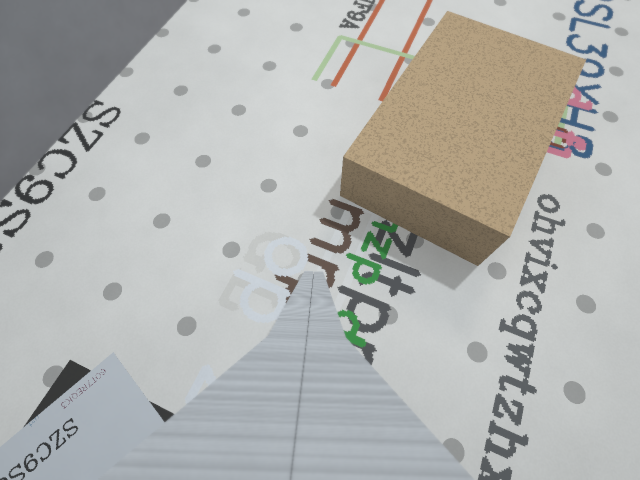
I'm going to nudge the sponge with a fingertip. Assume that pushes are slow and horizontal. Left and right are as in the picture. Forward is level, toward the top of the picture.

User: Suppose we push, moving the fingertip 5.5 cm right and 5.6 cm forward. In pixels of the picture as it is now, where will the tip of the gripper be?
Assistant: [431, 166]

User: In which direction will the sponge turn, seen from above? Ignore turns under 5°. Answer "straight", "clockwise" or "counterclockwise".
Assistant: straight
